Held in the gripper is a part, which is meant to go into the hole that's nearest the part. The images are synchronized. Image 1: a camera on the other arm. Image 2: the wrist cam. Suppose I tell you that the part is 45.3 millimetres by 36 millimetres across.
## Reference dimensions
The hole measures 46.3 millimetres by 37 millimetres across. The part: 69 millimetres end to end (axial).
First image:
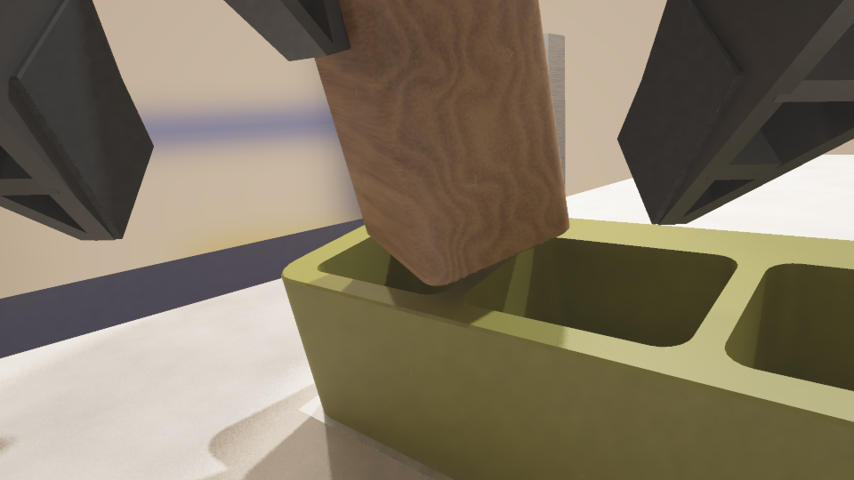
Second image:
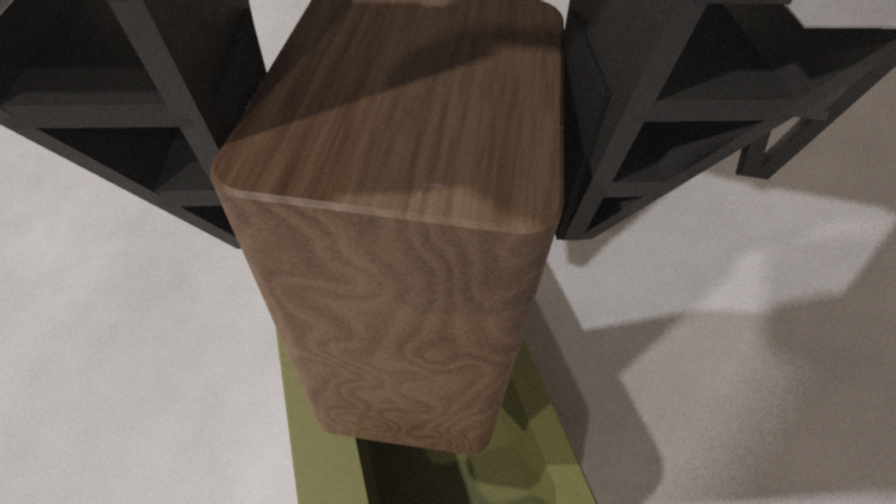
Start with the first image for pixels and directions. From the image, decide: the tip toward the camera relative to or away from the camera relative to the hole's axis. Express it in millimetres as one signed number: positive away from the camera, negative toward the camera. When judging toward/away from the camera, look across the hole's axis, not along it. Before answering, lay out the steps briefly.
The first image: tip at (459, 230), hole at (415, 252)
The second image: tip at (418, 343), hole at (441, 426)
Let g be the gap along the axis, d the offset away from the first image's camera, and s the offset to the right in the first image
s ≈ 12.2 mm
In the first image it looks 2.9 mm out along the axis: 0.93 g + 0.37 d - 0.02 s = 2.9
In the second image it looks 18.1 mm out along the axis: 0.31 g - 0.78 d + 0.54 s = 18.1
Solving: g = 8.0 mm, d = -11.6 mm
=> -11.6
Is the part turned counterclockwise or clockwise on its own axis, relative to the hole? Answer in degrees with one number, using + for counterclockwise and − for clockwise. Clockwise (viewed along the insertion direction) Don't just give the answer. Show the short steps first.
Across its tip, its midline runs from (394, 256) to (519, 205)
Matched to the hole, that would run from (413, 264) to (498, 201)
So it's rolled about 25° clockwise
=> -25
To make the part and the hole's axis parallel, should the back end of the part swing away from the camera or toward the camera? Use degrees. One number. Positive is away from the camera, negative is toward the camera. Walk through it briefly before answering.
If it were straight, the part would be seen about 70° from end-on
It's seen about 67° from end-on
Its back end leans 70 - 67 = 3° toward the camera, so its tip points away from the camera
=> 3
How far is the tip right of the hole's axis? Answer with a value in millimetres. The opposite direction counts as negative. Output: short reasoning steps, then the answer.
Tip at (459, 230), hole at (415, 252)
Gap along the axis ≈ 7.9 mm
Pushed straight in, it lands at (464, 259)
Its miss has a component of 47.0 px right
Scale that way ≈ 3.87 px/mm
Offset = 47.0 / 3.87 = 12.1 mm
=> 12.1
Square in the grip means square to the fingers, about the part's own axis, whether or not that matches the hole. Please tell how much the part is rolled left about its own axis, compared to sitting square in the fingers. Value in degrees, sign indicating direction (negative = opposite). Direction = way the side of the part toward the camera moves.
12
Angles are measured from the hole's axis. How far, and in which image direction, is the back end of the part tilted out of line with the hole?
2° to the left
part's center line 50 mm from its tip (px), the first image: (410, 14)
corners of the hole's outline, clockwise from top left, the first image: (309, 269), (400, 220), (525, 233), (437, 297)
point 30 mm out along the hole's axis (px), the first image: (391, 142)
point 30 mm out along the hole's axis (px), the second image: (436, 369)
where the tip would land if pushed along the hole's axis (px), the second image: (420, 359)
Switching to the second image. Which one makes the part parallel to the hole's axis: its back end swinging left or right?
left
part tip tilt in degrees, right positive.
-4
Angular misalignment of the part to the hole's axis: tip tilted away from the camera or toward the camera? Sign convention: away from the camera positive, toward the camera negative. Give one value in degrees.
-1
